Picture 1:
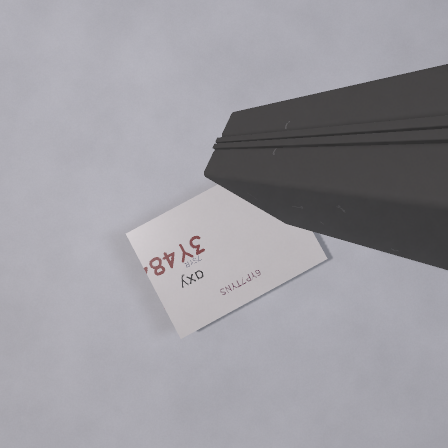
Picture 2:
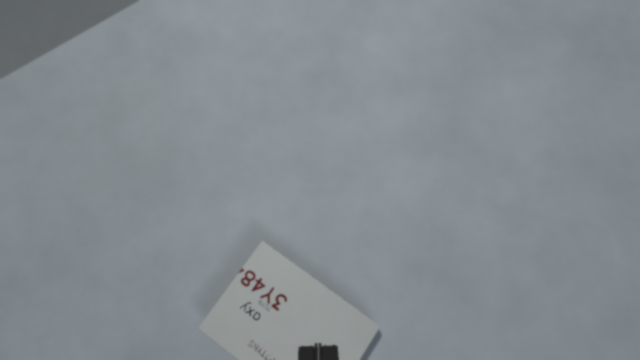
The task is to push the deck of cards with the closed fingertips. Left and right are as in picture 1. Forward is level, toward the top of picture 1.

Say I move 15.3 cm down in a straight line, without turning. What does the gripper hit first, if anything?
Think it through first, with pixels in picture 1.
Path of the gripper's tip: (259, 172) to (233, 220)
Height above the table: 12.7 cm to -2.6 cm
After 10.4 cm, a finger hits the deck of cards at (250, 224).
Answer: The deck of cards
